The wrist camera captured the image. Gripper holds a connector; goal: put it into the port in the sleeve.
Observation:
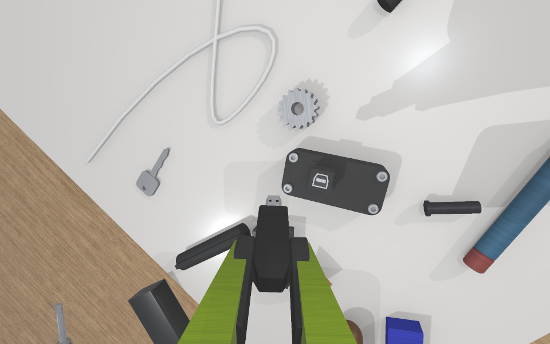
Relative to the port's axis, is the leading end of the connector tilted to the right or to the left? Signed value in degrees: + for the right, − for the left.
-14.7
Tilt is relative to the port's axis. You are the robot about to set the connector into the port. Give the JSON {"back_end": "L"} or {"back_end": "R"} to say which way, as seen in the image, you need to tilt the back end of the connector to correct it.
{"back_end": "L"}
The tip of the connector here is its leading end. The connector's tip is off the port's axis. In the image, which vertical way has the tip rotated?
Up
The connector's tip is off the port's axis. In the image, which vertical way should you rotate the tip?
Down
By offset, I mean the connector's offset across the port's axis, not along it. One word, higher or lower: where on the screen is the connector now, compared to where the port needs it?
lower
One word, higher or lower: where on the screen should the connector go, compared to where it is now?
higher
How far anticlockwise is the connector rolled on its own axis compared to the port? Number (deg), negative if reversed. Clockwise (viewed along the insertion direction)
6.0
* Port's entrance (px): (320, 180)
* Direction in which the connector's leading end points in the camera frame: [0.00, -0.40, 0.92]
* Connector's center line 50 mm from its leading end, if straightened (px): (232, 247)
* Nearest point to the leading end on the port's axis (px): (311, 202)
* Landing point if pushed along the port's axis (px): (292, 181)
